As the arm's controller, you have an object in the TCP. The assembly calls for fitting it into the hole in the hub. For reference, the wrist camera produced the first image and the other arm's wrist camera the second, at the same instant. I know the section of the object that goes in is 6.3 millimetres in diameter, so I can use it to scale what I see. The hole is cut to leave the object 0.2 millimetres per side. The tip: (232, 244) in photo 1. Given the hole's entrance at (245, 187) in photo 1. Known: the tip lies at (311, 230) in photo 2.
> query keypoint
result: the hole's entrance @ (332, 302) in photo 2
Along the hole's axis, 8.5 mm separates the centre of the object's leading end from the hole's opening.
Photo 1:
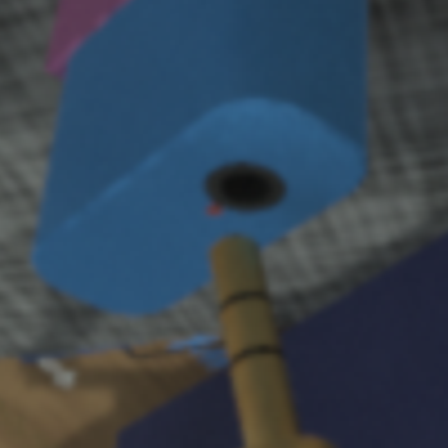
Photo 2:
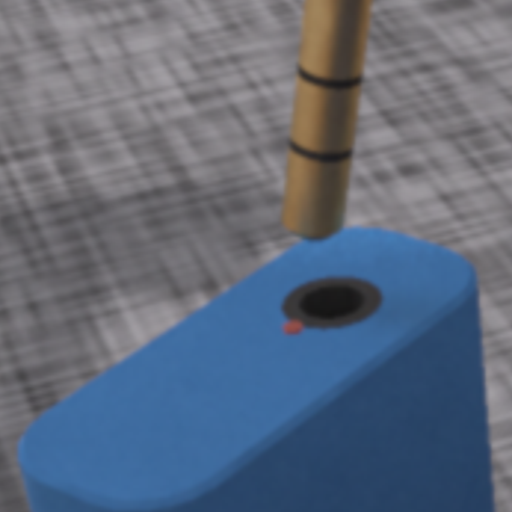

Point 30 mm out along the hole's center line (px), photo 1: (232, 400)
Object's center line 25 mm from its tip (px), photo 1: (270, 425)
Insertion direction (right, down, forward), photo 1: [-0.01, -0.79, 0.61]
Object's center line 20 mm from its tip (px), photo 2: (333, 39)
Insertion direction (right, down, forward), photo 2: [0.08, 0.75, 0.66]
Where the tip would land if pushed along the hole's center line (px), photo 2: (321, 304)
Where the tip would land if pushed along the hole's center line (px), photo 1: (236, 188)
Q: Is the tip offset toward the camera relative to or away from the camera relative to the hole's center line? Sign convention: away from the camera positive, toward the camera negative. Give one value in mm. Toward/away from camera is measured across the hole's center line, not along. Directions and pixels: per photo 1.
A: 0.3
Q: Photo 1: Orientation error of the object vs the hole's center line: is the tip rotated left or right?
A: Left
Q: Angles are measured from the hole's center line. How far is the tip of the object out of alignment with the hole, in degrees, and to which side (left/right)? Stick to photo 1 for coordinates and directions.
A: 12.9 degrees, left
